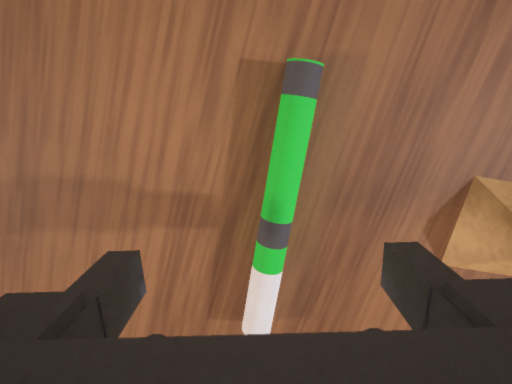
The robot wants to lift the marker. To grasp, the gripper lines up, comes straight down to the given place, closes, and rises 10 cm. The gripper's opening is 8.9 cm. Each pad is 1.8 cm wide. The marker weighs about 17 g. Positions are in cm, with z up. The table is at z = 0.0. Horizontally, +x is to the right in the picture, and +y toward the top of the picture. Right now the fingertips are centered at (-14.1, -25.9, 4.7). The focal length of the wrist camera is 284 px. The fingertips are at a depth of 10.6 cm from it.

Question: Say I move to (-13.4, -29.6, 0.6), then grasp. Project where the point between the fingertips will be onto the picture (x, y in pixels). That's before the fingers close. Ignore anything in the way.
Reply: (272, 289)

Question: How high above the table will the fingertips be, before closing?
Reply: 0.6 cm

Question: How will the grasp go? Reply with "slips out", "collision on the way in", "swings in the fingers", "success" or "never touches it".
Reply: success

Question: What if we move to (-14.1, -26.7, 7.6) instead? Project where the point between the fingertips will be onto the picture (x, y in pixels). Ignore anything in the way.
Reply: (263, 350)

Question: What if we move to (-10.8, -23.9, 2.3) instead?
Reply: (337, 197)

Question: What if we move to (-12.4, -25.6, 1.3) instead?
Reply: (294, 225)

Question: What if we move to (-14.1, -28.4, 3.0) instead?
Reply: (261, 296)
